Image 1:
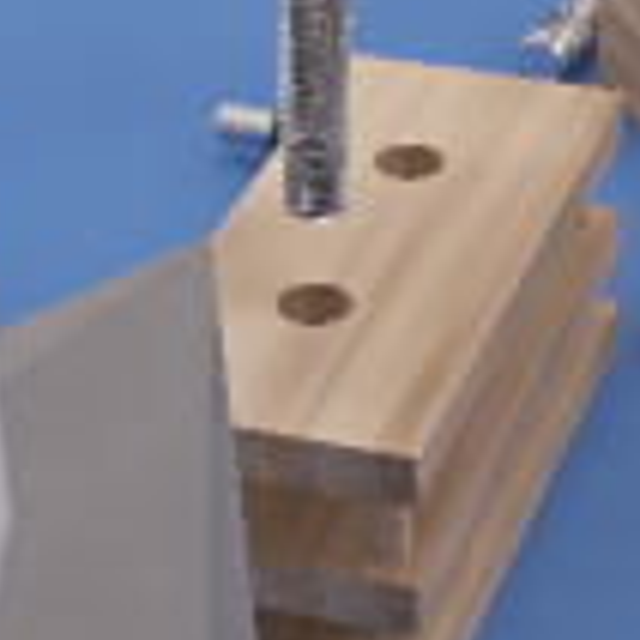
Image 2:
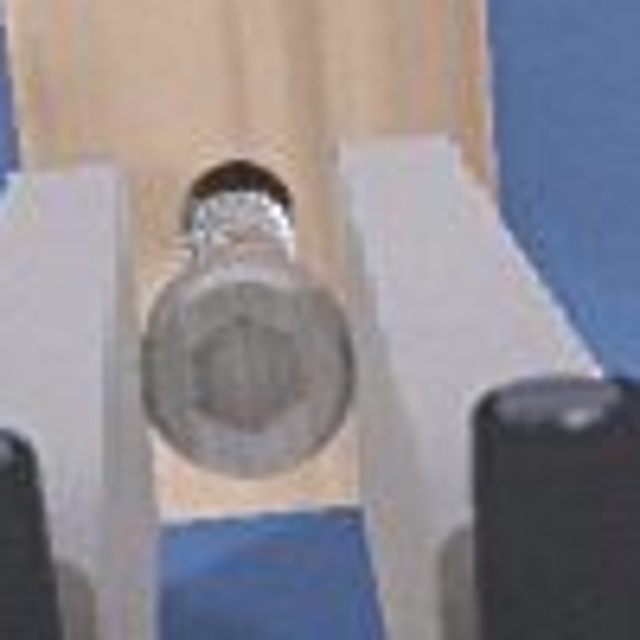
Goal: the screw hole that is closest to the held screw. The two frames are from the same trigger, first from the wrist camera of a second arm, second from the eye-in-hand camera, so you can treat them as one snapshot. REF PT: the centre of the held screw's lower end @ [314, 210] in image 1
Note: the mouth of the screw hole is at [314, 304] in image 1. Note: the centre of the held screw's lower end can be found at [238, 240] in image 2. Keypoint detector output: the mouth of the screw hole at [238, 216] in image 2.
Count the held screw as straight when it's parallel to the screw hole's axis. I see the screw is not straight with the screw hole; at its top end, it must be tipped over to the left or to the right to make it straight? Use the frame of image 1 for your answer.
It must be tipped to the left.

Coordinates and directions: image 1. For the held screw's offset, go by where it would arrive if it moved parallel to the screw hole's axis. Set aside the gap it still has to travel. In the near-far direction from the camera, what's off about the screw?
It's too far from the camera.

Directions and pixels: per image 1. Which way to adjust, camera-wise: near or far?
Near.

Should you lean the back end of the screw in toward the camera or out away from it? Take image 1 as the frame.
toward

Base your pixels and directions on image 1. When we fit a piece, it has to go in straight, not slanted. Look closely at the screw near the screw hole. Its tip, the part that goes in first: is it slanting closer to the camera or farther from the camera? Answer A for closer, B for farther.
A
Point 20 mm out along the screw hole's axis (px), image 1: [308, 151]
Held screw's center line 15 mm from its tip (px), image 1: [315, 84]
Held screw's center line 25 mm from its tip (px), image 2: [242, 295]
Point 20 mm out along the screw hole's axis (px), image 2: [244, 289]
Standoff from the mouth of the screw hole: 11.7 mm
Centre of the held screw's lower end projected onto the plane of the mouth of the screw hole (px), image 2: [234, 200]
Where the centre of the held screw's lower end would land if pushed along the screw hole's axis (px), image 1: [317, 298]
